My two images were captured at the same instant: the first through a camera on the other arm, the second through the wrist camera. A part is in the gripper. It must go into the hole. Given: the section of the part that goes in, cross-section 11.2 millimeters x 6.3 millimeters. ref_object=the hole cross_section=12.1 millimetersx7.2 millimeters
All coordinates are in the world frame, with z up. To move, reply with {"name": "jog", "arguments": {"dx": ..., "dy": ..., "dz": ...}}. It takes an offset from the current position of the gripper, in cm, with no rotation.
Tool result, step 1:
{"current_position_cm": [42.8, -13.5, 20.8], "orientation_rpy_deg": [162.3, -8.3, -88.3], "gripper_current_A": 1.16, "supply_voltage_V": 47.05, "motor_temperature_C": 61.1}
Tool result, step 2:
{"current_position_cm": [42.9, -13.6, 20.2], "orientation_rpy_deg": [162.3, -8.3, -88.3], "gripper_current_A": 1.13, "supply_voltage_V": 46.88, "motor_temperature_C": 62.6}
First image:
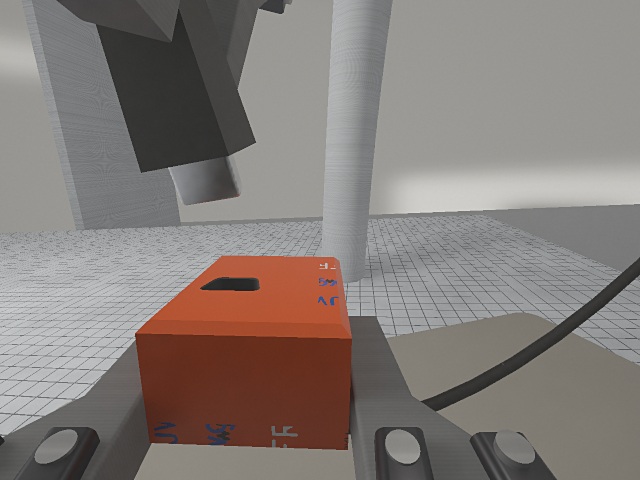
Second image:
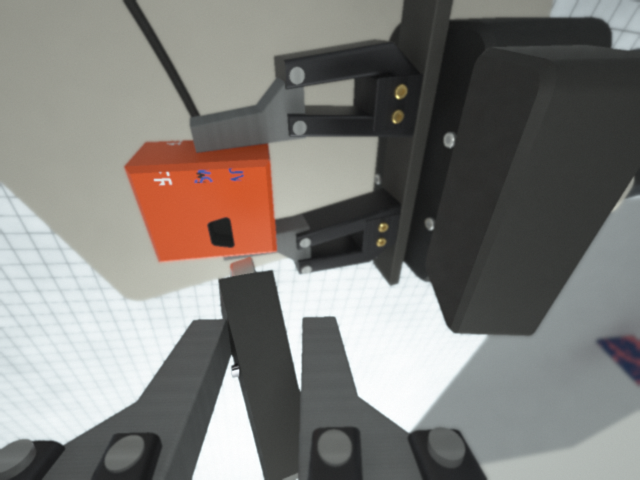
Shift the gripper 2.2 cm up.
{"name": "jog", "arguments": {"dx": 0.0, "dy": 0.0, "dz": 2.2}}

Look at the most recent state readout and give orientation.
[162.3, -8.3, -88.3]
